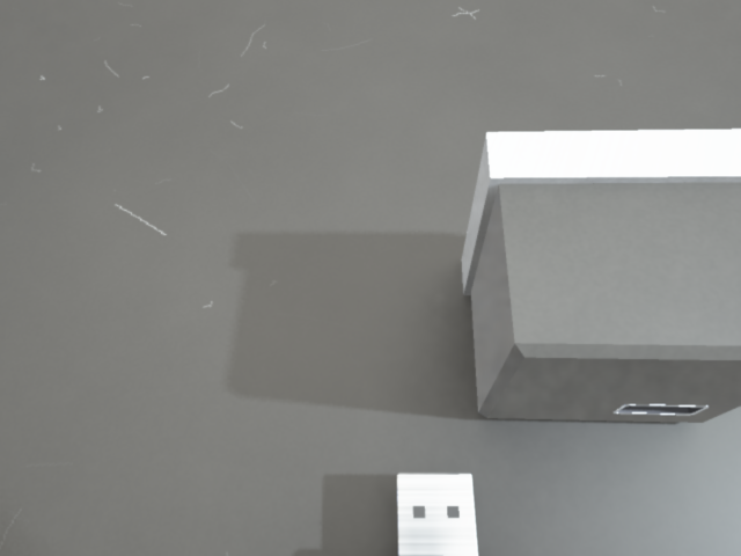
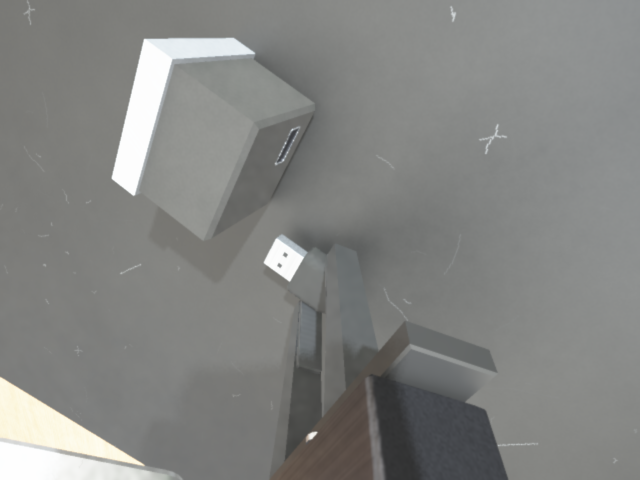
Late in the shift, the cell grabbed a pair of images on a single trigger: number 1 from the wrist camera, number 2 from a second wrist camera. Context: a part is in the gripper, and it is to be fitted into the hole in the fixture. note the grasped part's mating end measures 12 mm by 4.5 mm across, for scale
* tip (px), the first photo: (433, 474)
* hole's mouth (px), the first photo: (659, 409)
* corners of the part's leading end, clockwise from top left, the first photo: (396, 473), (471, 472), (468, 476), (397, 476)
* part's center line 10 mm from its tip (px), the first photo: (436, 542)
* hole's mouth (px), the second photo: (287, 146)
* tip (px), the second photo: (272, 248)
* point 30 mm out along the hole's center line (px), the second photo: (366, 204)
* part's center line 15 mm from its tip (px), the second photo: (306, 272)
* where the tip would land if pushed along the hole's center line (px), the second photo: (248, 230)
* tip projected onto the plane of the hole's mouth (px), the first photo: (432, 409)

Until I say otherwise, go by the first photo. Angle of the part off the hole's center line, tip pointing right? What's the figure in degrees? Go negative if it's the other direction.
-2

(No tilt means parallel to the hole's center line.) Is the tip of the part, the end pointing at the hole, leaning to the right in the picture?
No

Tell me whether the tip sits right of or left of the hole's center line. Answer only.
left

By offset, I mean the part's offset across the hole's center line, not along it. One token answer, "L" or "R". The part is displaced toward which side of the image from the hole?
L

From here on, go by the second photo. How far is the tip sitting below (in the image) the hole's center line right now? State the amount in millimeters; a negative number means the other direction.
29.7

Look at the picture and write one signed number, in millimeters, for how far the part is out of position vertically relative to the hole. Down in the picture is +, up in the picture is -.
+29.7 mm
